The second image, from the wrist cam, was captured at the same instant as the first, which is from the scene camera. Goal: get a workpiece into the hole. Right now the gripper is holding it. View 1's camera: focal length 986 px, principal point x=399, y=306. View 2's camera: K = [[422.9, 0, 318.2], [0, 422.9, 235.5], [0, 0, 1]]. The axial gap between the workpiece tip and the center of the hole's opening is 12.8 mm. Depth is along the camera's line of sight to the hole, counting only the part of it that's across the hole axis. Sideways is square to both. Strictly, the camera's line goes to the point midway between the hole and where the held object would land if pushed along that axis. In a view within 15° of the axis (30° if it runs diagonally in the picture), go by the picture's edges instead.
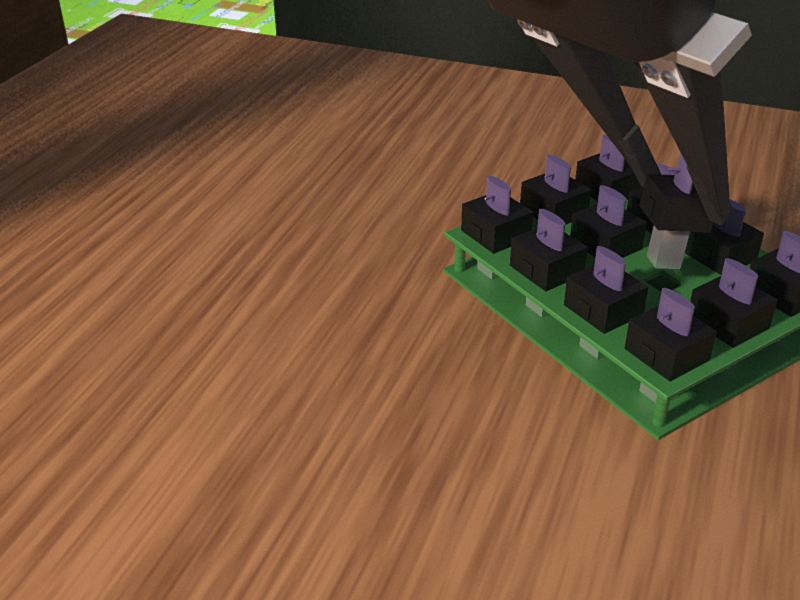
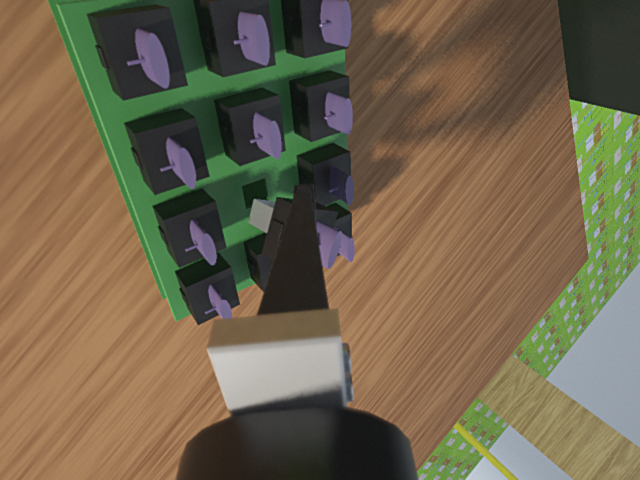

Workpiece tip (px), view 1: x=663, y=262
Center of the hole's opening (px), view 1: x=663, y=282
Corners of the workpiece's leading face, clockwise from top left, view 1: x=647, y=256, x=671, y=257, x=679, y=269, x=655, y=268
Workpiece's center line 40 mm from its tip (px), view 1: x=685, y=173
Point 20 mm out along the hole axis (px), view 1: x=670, y=242
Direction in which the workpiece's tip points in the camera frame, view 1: [-0.09, 0.87, 0.49]
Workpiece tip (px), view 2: x=260, y=211
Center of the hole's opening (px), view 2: x=255, y=193
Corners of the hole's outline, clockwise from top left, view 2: x=241, y=186, x=265, y=177, x=268, y=200, x=246, y=209
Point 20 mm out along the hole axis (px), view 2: x=276, y=210
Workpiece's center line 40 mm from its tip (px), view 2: x=321, y=243
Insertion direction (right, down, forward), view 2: [-0.57, -0.45, 0.69]
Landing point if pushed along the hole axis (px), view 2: x=247, y=200
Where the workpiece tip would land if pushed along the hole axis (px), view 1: x=658, y=287

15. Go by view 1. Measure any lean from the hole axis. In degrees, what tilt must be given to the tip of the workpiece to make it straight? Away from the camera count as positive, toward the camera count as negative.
+8.5°

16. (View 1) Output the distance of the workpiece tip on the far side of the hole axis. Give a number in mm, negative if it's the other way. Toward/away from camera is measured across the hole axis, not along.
-4.9

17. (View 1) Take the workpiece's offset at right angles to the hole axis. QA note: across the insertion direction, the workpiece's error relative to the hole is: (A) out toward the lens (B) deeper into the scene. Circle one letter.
A

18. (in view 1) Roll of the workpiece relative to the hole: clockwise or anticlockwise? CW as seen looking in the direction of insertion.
Clockwise

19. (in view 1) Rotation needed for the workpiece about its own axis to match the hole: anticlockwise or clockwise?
Anticlockwise

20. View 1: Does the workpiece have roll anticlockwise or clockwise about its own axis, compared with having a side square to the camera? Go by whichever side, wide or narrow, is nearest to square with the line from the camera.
Anticlockwise

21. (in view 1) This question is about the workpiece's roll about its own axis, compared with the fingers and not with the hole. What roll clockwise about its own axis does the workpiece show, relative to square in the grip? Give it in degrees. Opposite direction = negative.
29.2

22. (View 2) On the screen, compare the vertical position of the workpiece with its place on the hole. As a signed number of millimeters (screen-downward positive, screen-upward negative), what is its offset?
+5.0 mm

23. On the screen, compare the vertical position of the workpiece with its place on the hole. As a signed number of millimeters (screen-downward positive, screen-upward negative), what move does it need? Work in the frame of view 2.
-5.0 mm

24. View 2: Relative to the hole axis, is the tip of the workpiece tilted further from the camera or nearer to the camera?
Nearer
